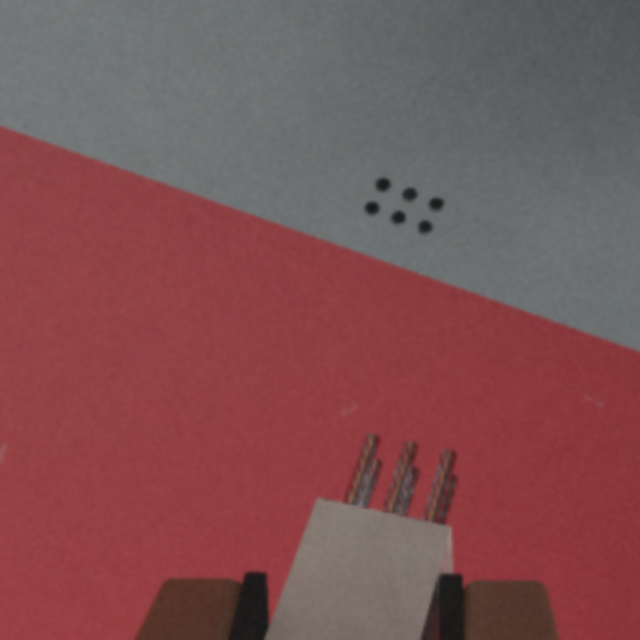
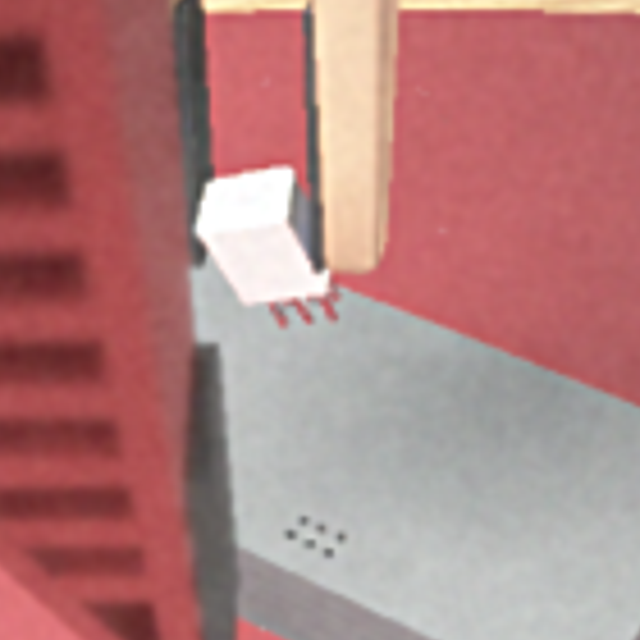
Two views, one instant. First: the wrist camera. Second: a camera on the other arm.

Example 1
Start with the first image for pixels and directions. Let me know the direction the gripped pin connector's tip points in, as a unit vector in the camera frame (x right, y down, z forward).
[0.28, -0.59, 0.76]

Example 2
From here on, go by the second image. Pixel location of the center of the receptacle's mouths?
(316, 535)

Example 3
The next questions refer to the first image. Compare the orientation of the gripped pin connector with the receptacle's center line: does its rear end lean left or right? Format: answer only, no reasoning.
left

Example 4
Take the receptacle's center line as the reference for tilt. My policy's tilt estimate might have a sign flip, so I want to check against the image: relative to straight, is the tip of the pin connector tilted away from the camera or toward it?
The tip is tilted toward the camera.

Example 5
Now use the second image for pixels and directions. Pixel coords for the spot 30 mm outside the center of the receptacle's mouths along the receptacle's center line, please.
(311, 397)

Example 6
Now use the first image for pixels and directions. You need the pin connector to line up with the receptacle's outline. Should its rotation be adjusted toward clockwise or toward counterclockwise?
It should be adjusted toward clockwise.

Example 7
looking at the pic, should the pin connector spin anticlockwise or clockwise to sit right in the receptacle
clockwise

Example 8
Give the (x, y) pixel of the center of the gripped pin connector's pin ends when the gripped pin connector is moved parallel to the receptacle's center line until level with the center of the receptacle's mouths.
(404, 198)

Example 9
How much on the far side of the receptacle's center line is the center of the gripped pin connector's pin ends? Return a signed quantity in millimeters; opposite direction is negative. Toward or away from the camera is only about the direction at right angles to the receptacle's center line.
-1.1

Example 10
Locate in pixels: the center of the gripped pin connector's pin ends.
(412, 458)

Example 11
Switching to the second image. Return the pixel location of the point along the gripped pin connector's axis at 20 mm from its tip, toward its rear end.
(257, 220)

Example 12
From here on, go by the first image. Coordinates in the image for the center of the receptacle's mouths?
(404, 206)

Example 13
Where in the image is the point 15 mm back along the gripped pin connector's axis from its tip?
(363, 612)

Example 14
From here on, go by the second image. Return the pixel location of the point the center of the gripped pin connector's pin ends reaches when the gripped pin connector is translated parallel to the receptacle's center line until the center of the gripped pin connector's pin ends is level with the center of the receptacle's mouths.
(317, 530)

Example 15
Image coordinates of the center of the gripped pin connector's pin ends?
(310, 310)

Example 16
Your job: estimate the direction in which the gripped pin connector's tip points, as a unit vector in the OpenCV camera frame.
[0.32, 0.46, 0.83]

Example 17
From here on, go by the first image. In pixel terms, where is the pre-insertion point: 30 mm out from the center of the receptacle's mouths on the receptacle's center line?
(408, 359)

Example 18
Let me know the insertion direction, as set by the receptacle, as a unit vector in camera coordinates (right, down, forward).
[0.00, -0.40, 0.92]

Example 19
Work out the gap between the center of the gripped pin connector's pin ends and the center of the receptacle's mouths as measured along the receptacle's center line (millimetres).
45.5 mm

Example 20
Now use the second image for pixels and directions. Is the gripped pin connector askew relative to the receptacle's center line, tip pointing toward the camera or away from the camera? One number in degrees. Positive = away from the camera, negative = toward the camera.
11

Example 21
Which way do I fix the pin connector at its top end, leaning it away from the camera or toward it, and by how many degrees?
Away from the camera, 11°
